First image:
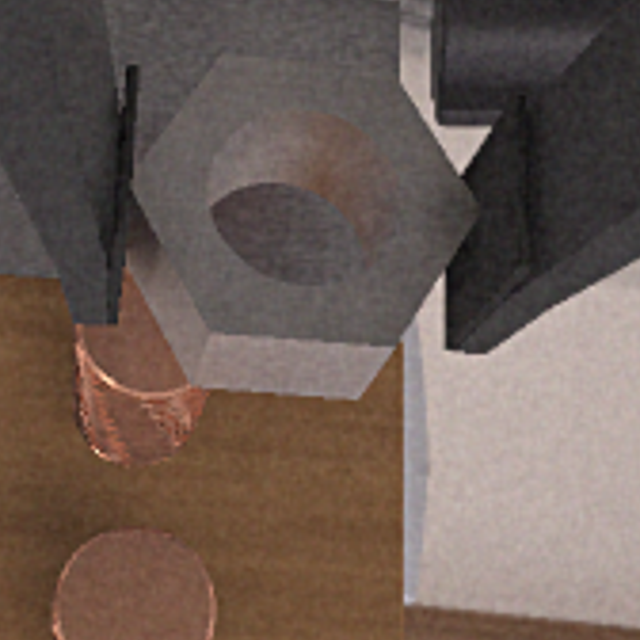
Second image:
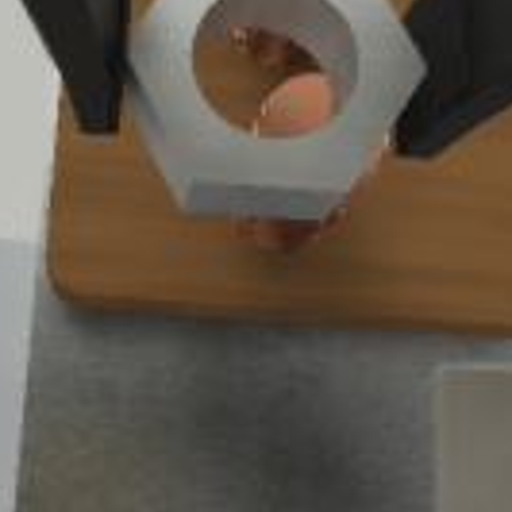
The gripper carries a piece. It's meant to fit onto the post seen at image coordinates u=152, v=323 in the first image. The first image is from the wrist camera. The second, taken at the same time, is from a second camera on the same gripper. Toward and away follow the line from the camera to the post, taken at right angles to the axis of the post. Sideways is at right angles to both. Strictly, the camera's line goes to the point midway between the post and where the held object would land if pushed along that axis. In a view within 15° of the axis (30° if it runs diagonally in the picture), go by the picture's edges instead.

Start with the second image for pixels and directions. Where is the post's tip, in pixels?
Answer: (325, 130)
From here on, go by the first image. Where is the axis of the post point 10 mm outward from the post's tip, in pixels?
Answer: (156, 301)
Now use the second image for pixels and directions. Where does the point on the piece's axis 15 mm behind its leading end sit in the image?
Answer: (269, 69)
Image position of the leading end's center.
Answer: (256, 99)
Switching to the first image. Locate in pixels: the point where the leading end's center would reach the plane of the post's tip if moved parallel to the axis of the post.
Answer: (256, 311)
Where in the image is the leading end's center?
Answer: (277, 261)
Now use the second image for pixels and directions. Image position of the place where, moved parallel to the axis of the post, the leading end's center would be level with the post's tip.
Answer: (237, 140)
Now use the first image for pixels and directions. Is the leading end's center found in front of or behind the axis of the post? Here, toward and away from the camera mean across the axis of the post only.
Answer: Behind
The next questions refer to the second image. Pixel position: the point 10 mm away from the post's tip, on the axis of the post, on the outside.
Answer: (337, 112)
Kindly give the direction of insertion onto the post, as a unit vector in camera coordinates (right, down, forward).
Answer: [-0.04, 0.31, 0.95]
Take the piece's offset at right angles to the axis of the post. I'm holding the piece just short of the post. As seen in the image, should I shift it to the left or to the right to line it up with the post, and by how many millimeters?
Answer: To the right, 12.8 mm
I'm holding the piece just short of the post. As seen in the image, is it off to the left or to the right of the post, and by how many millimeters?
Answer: To the left, 12.8 mm
